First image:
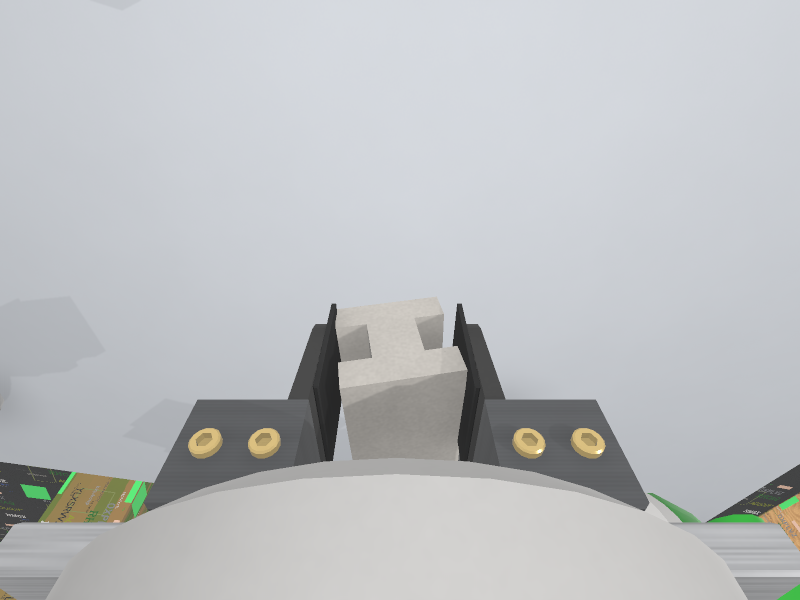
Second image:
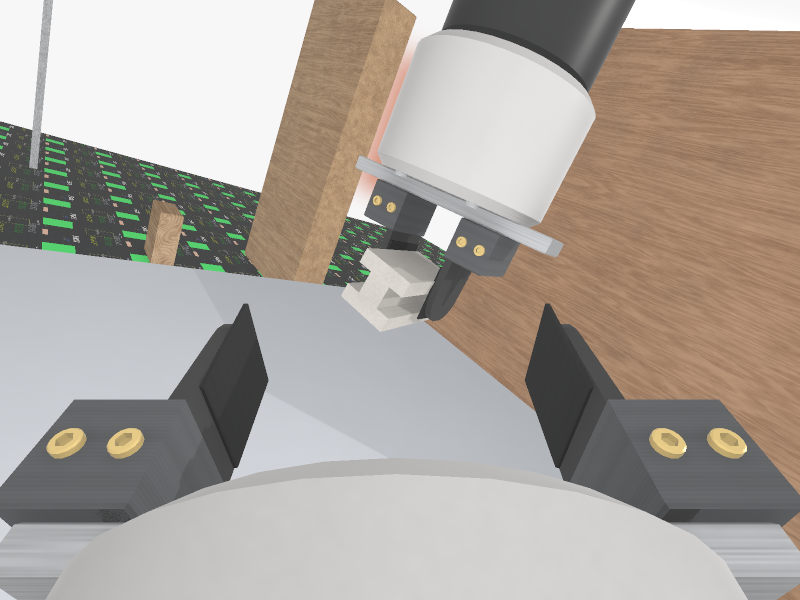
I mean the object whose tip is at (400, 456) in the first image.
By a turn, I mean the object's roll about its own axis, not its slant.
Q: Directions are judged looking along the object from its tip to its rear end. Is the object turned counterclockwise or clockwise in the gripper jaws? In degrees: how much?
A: 9 degrees clockwise
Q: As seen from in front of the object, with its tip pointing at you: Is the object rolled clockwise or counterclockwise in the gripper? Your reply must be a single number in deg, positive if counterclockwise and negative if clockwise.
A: -9
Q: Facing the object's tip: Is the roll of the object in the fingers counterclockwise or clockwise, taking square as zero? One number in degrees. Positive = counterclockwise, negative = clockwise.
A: -9
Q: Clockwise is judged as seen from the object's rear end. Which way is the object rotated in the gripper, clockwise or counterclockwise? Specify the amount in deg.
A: 9 degrees counterclockwise
